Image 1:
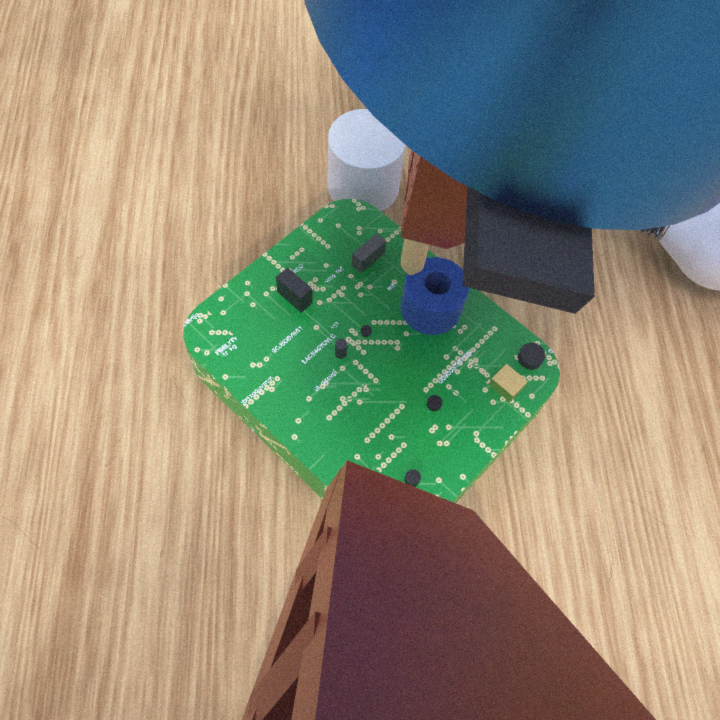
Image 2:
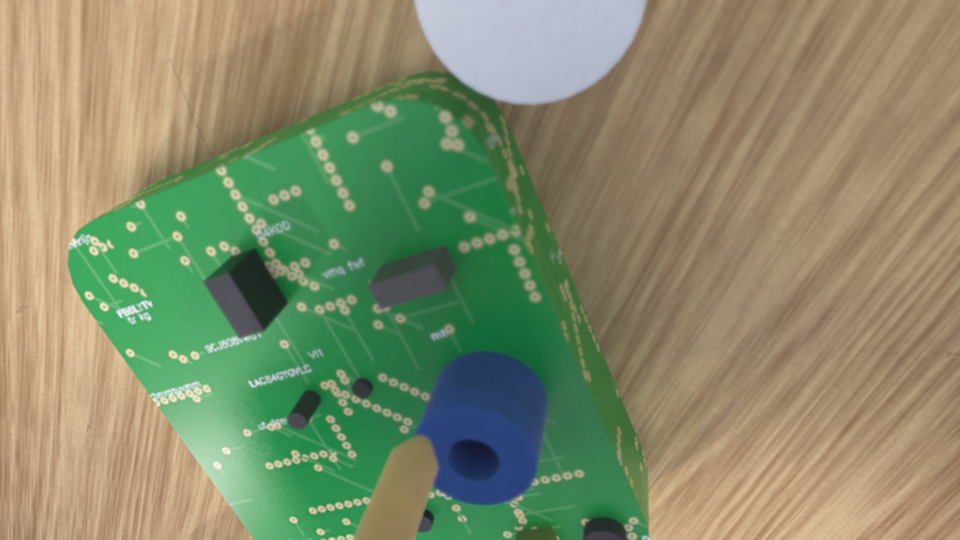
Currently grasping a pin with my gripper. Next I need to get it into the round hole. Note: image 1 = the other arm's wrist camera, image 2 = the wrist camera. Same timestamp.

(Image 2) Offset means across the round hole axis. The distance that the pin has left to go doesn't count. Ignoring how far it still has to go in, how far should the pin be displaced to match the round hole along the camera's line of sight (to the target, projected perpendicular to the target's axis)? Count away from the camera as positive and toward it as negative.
+2.5 mm
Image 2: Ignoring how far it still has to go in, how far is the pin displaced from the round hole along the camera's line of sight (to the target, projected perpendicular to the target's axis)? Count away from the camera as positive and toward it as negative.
-2.5 mm
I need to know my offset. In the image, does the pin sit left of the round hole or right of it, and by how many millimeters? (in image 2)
Left of it, 6.8 mm
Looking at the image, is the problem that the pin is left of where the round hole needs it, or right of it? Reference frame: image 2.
It's left of it.
